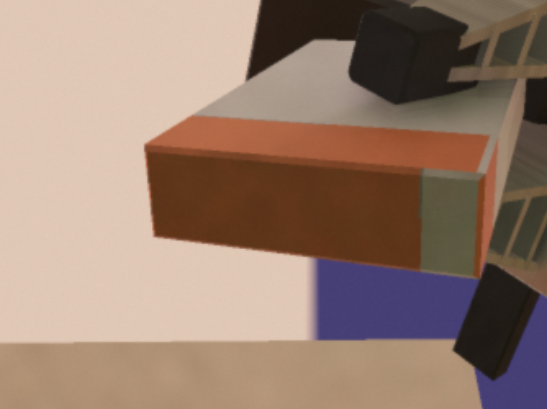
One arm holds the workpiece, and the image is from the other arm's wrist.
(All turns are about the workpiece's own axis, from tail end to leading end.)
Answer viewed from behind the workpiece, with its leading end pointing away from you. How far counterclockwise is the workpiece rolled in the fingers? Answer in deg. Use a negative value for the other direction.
-15.1
